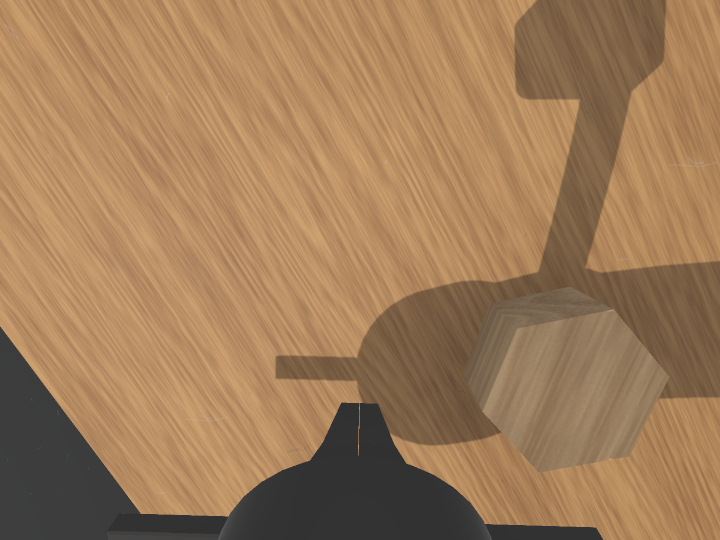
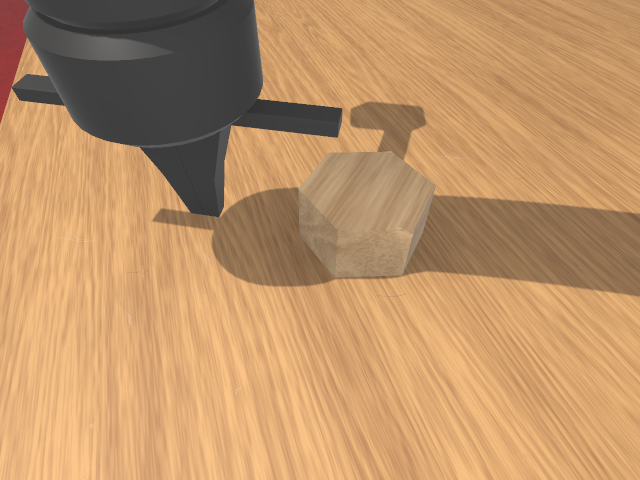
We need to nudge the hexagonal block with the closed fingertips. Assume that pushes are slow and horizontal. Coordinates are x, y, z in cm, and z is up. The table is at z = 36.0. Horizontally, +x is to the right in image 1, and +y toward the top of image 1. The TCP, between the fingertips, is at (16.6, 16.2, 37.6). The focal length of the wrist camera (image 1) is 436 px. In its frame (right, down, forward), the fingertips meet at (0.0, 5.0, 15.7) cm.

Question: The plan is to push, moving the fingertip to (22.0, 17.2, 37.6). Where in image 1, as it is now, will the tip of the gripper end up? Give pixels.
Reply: (514, 383)

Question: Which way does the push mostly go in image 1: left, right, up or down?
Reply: right

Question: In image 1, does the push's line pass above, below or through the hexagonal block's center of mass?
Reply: Through it

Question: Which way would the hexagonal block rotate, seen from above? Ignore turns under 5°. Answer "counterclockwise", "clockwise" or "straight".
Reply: straight

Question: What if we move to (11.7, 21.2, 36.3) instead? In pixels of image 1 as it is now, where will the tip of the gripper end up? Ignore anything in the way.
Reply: (225, 266)
